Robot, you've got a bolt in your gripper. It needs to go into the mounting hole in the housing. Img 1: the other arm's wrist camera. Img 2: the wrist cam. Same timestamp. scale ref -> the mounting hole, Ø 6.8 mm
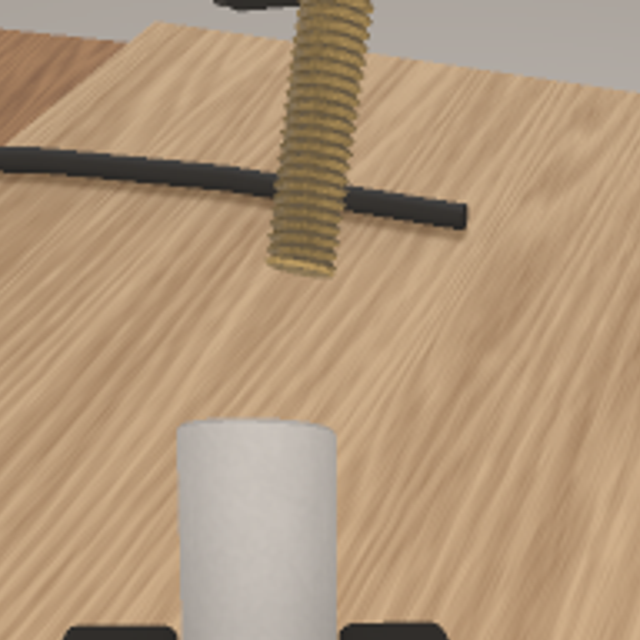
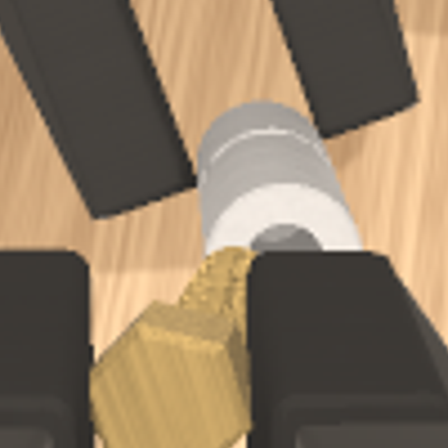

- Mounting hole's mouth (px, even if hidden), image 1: (256, 428)
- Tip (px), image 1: (299, 271)
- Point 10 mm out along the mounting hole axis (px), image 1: (254, 306)
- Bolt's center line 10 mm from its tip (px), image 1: (317, 138)
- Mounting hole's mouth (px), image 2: (285, 262)
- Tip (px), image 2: (235, 282)
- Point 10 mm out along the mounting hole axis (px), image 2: (294, 299)
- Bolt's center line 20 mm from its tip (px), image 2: (194, 355)
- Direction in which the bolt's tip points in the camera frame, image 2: [0.03, -0.36, 0.93]
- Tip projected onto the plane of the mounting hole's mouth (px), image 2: (229, 237)
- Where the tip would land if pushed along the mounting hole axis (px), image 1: (301, 423)

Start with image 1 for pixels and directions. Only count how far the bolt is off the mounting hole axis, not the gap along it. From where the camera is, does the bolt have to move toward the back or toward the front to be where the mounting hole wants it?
back

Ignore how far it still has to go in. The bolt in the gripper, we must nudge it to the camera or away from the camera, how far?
Away from the camera, 3.6 mm.

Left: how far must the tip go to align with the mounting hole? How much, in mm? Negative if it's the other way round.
3.8

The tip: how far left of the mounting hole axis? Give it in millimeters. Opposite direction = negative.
-3.8

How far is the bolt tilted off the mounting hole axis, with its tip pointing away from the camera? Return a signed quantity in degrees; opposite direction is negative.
7

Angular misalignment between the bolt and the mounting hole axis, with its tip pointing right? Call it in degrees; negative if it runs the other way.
-9

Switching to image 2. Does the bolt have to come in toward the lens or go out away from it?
out
